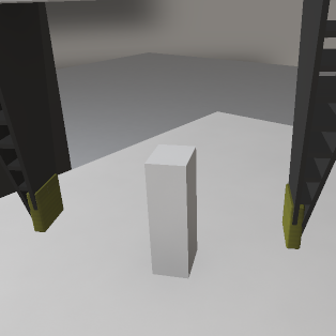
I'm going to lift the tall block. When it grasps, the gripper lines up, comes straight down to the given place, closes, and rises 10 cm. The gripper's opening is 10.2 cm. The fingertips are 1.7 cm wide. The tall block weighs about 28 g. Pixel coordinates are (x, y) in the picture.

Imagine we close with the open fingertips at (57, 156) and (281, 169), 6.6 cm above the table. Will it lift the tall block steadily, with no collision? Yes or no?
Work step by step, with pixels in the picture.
Way in: clear.
Between the pads: nothing. They close 0.2 cm short of it.
Answer: No
